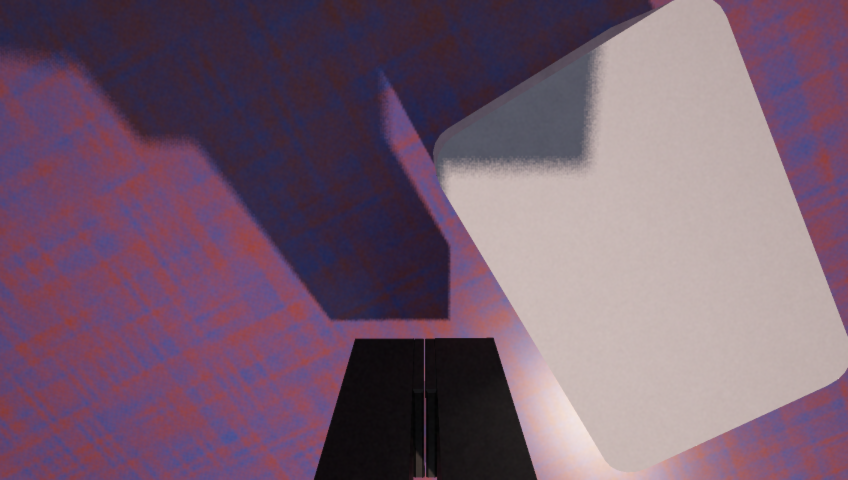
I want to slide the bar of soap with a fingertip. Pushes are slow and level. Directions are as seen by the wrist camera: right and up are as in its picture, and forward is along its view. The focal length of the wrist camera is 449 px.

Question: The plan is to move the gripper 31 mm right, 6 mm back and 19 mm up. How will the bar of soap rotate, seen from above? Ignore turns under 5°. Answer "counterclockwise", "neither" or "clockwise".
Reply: neither

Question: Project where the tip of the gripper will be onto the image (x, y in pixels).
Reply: (572, 293)

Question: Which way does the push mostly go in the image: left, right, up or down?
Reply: right

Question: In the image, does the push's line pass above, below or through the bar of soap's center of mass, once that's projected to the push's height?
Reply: Through it

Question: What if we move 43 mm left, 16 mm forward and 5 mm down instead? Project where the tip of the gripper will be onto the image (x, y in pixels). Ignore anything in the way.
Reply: (257, 377)

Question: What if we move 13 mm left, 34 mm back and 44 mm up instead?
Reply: (336, 146)
